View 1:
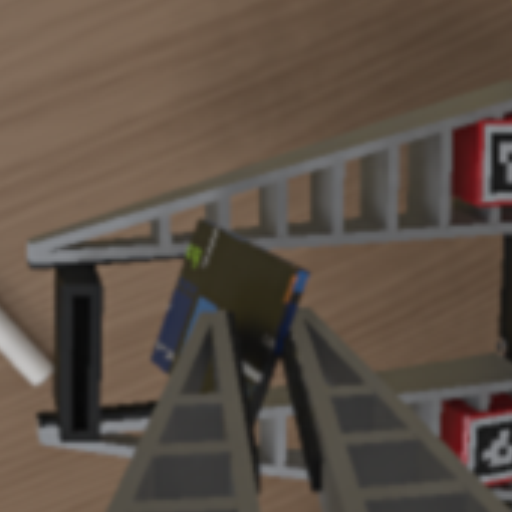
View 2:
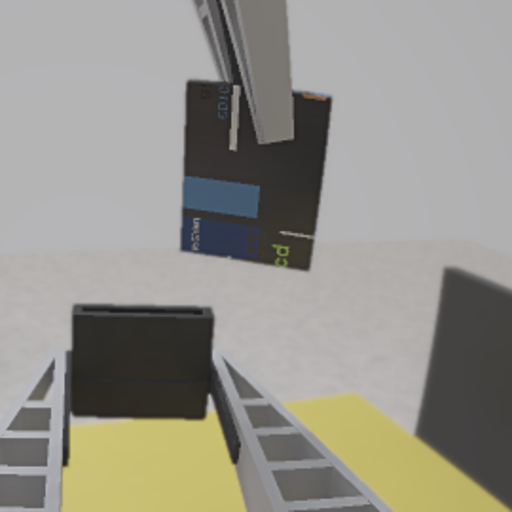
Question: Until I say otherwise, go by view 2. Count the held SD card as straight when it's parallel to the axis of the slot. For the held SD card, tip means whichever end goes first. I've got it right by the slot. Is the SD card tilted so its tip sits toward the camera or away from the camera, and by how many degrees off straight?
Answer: Tip away from the camera, 14°

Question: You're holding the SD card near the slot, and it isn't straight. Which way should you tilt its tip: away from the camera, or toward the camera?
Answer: toward

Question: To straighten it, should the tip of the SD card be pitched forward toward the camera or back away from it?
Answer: The tip should be pitched forward toward the camera.

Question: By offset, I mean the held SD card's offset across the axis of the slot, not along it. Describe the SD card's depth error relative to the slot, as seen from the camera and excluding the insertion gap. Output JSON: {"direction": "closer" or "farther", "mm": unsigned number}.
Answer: {"direction": "closer", "mm": 12.1}

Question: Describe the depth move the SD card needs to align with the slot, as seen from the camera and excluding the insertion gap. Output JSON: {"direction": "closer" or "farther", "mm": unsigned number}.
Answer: {"direction": "farther", "mm": 12.1}

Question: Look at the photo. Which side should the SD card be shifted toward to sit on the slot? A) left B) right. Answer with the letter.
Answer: A

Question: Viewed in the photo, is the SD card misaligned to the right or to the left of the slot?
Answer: Right

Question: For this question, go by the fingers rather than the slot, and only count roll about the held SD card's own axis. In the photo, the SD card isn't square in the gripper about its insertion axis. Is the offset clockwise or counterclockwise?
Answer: Clockwise

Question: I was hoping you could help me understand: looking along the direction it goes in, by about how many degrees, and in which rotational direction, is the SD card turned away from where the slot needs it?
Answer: 18° clockwise

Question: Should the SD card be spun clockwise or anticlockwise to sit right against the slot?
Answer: anticlockwise
